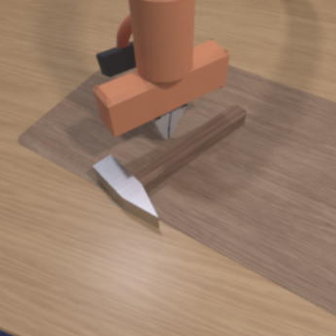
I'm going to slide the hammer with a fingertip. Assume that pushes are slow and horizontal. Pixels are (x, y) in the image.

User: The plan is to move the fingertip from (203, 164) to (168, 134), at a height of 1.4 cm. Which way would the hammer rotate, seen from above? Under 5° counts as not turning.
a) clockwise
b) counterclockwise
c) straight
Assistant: b
